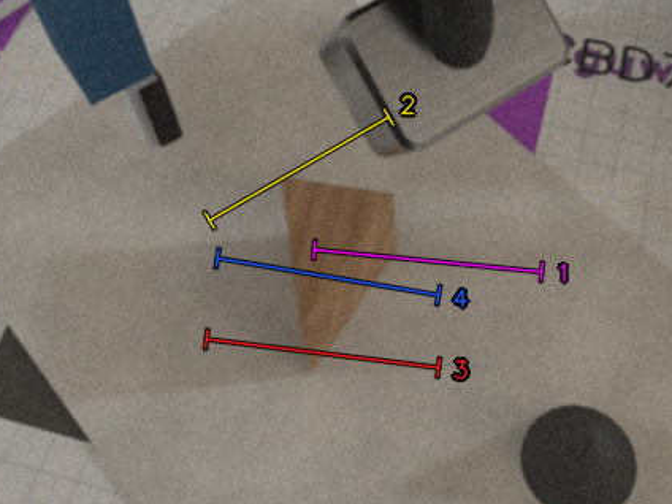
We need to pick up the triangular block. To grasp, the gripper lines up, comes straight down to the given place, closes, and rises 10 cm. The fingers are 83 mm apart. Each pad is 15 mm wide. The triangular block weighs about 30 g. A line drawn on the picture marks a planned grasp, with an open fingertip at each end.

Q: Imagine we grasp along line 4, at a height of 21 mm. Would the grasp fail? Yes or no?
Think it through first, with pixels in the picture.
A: Open fingertips: (217, 258) and (438, 295)
Way in: clear.
The fingers overlap it by 23 mm from their tips.
Width at the pads: 28 mm
Once gripped, the pads press on it about 20° from head-on.
Weight: about 30 g
Center of mass: (330, 258), 7 mm horizontally from the middle of where it's gripped
The pads can hold that.
Answer: No
